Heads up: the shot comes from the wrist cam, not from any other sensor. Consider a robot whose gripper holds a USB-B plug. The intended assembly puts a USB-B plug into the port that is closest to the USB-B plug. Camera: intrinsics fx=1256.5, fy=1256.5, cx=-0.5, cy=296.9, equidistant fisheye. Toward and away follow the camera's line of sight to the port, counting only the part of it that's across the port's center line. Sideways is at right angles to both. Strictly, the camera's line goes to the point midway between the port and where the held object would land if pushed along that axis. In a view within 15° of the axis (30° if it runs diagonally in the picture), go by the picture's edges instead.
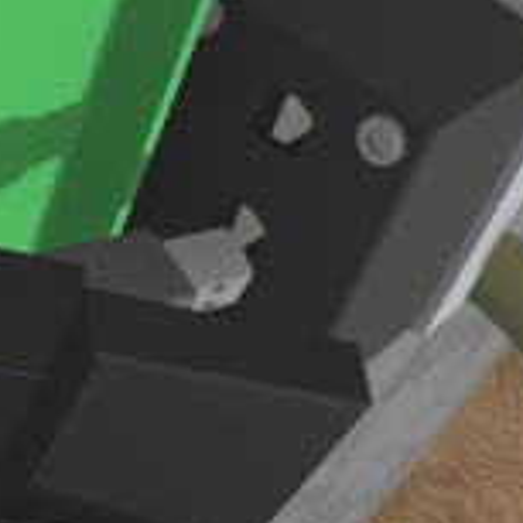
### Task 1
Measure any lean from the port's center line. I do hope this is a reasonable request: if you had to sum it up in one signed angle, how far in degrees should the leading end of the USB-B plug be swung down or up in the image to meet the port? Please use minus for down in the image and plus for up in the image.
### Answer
+12°
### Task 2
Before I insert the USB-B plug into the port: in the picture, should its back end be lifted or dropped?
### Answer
Dropped
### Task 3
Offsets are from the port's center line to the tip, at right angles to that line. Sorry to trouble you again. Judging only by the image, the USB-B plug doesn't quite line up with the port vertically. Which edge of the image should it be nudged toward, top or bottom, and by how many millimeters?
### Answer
Top, 3.7 mm
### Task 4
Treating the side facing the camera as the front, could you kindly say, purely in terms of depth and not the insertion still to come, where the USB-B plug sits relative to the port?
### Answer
In front of it
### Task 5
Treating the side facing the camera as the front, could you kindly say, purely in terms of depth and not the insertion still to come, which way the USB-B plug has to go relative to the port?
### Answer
Toward the back
